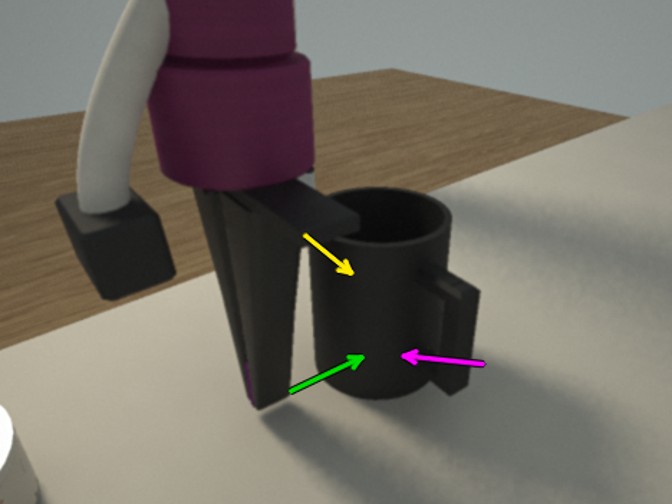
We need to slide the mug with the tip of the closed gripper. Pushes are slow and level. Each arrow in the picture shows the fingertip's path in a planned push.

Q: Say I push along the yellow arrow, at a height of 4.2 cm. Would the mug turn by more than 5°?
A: No
